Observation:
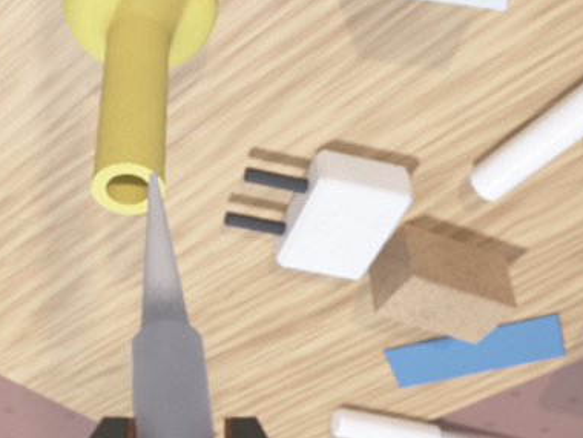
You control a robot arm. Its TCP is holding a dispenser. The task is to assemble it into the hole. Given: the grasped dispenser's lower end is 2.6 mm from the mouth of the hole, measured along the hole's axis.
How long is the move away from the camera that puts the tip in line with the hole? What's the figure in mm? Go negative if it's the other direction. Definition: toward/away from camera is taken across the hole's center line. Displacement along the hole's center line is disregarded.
6.9
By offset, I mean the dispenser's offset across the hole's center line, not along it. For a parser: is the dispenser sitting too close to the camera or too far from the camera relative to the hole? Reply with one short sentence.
It is too close to the camera.
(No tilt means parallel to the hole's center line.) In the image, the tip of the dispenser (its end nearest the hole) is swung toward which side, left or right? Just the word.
left
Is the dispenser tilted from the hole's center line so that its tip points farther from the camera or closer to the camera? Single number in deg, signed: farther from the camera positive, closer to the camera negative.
11
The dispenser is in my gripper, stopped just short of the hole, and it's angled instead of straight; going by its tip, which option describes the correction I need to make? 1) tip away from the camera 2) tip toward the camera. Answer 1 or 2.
2
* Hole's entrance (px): (128, 189)
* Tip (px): (153, 175)
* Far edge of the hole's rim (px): (127, 205)
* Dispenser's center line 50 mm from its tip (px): (169, 377)
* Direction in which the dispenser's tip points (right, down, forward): [-0.09, -0.68, 0.73]
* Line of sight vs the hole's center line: 47°
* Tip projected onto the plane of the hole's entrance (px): (153, 165)
